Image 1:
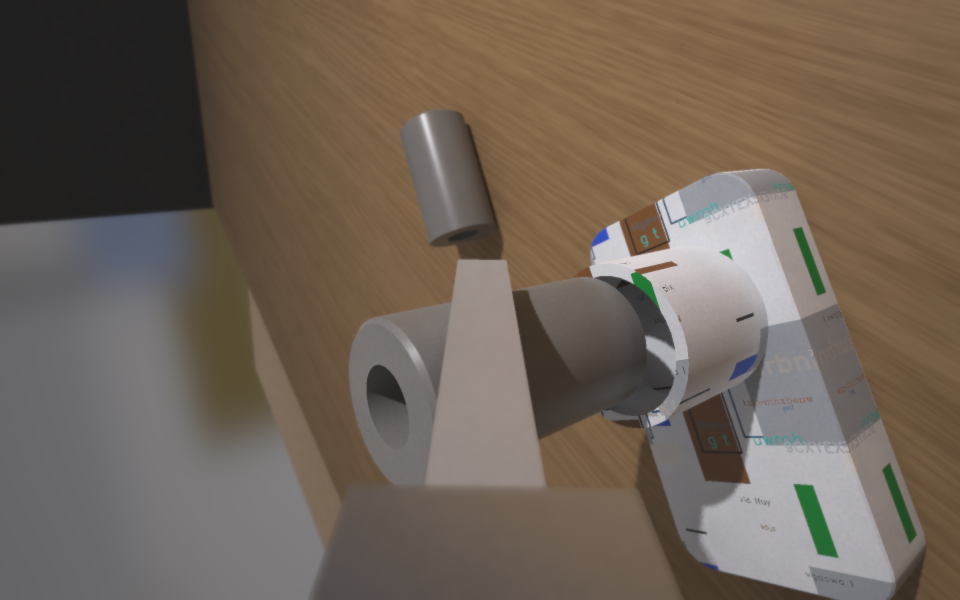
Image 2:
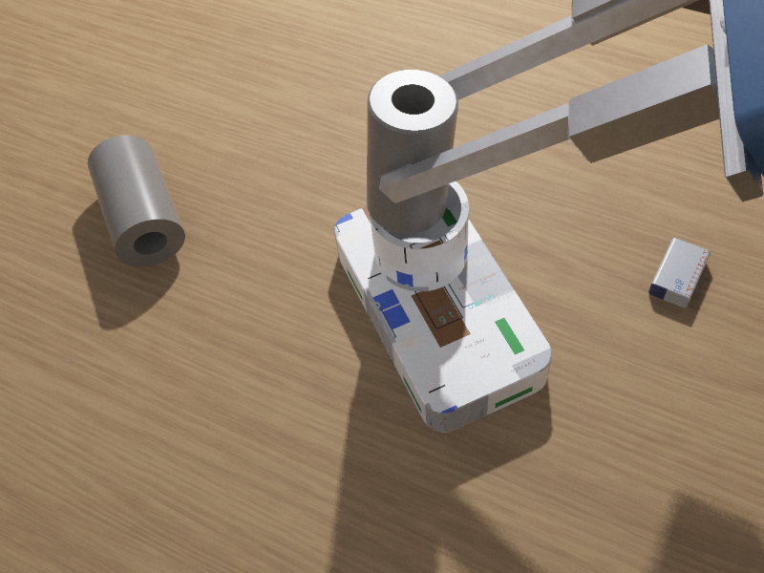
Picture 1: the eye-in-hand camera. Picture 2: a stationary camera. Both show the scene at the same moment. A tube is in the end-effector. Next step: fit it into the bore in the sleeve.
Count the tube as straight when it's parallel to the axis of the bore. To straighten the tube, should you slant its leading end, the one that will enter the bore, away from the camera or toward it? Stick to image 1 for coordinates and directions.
toward
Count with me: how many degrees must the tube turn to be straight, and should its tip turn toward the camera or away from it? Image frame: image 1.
6 degrees, toward the camera.
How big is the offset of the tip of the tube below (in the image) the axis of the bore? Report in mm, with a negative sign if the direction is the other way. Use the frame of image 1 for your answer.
-2.9
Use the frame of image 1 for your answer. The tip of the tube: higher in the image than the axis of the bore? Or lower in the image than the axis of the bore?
Higher
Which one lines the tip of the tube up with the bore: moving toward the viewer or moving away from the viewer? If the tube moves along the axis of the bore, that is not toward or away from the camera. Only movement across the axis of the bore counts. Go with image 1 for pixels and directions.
Toward
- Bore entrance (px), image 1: [613, 346]
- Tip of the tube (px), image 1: [589, 341]
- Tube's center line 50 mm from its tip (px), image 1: [417, 397]
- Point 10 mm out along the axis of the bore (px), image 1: [584, 356]
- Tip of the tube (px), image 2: [406, 202]
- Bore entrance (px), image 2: [418, 207]
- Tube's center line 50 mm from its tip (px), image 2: [412, 112]
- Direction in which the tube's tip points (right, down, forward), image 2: [-0.02, 0.57, 0.82]
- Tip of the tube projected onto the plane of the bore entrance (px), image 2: [406, 207]
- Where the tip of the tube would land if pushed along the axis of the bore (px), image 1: [598, 338]
